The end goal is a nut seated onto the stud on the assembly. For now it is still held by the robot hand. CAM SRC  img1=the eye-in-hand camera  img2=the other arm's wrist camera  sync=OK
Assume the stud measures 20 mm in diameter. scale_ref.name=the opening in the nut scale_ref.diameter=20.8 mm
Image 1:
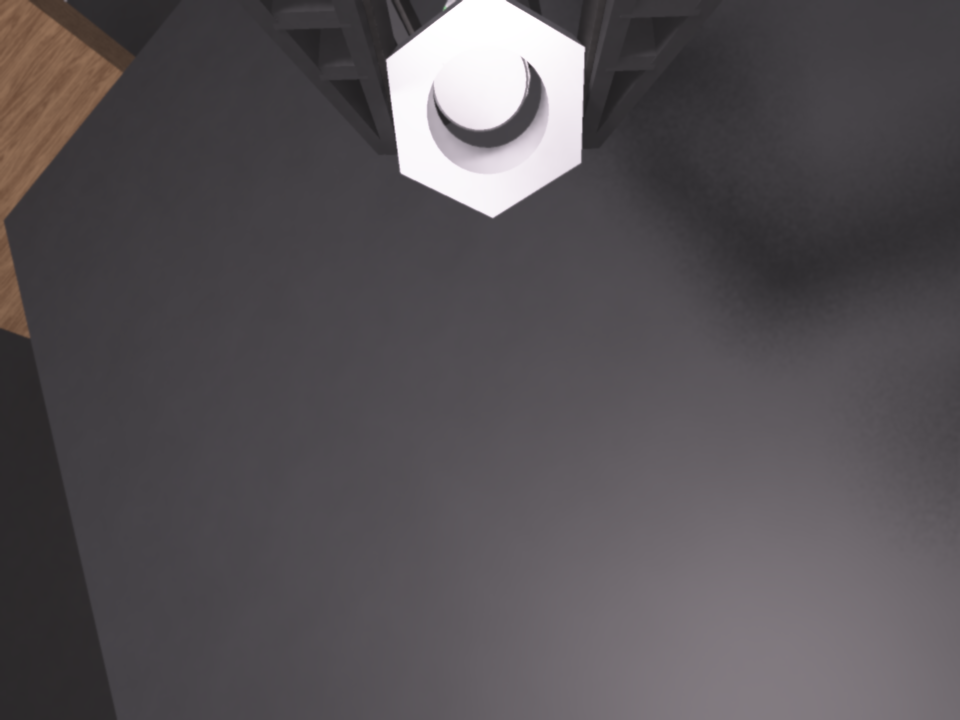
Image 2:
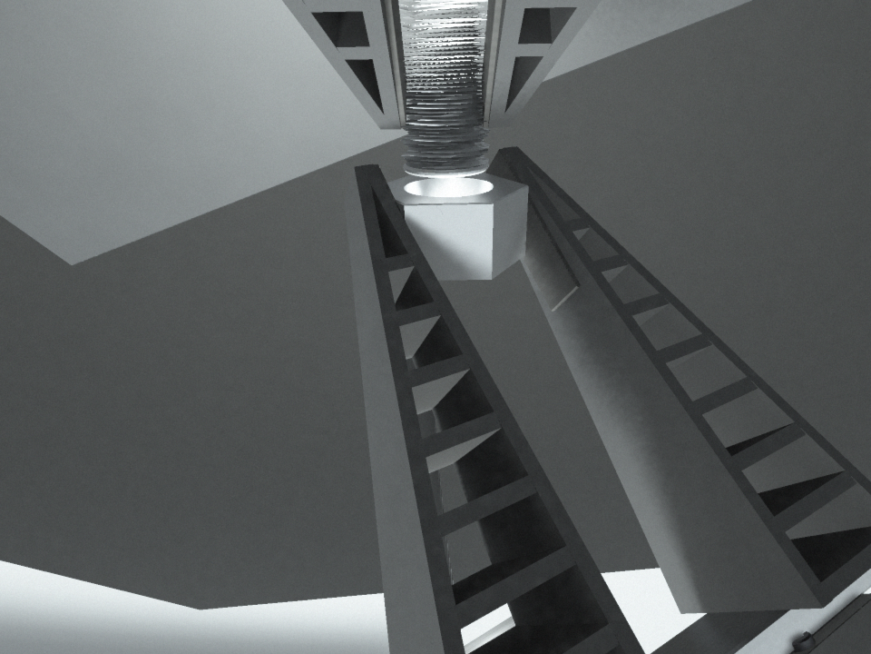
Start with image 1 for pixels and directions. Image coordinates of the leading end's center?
[487, 92]
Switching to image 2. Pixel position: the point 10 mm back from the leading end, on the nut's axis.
[449, 228]
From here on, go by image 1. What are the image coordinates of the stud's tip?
[479, 81]
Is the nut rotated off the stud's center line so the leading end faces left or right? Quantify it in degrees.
0°
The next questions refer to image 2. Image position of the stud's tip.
[445, 169]
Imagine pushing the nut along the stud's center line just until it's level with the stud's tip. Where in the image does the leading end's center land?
[448, 168]
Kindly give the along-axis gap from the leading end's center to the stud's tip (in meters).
0.0042
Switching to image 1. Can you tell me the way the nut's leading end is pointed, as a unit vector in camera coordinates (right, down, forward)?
[0.00, -0.56, 0.83]
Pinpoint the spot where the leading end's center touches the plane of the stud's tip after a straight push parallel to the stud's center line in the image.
[487, 88]
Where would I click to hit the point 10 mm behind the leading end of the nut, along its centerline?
[487, 104]
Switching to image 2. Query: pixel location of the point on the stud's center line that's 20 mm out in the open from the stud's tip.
[447, 254]
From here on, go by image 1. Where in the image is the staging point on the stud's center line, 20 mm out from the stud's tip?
[479, 104]
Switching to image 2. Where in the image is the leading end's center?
[448, 186]
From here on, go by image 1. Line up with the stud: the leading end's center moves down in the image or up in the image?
Up
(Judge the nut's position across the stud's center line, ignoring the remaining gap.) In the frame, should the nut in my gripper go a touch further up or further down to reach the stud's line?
up
